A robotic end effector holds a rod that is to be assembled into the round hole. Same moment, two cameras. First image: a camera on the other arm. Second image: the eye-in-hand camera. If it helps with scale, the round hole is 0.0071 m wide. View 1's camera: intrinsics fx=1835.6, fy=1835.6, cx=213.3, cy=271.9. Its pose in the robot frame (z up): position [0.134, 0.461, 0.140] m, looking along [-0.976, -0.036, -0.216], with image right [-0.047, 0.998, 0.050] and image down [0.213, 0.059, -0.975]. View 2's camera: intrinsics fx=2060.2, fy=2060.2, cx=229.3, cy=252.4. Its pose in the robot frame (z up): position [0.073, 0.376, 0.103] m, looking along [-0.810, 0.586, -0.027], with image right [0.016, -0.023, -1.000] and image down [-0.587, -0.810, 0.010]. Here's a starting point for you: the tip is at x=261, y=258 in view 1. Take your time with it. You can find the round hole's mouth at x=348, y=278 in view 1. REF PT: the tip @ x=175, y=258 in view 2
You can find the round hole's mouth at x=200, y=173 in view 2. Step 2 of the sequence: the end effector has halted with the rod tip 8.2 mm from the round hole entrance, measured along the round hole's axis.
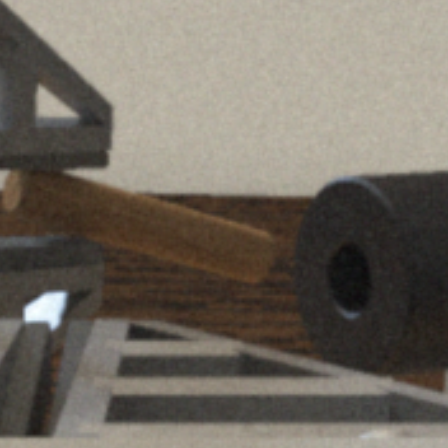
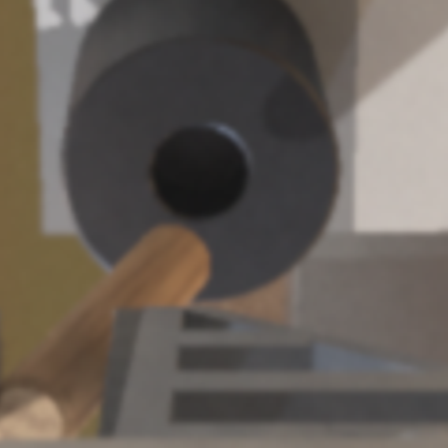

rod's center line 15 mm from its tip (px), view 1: x=136, y=222
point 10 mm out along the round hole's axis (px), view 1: x=264, y=286
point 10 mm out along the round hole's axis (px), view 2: x=202, y=218
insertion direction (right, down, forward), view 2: [-0.03, -0.34, 0.94]
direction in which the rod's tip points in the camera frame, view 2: [0.27, -0.32, 0.91]
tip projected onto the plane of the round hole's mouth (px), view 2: x=175, y=220
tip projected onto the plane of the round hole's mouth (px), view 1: x=329, y=253
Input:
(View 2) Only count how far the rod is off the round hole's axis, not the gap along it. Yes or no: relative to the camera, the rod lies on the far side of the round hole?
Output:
Yes
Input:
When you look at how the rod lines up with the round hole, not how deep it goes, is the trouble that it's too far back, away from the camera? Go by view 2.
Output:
Yes
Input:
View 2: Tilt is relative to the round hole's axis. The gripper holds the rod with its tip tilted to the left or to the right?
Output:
The tip is tilted to the right.
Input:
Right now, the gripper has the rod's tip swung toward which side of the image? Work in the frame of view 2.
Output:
Right
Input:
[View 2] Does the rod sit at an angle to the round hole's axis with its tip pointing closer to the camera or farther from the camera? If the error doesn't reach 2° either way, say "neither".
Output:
neither
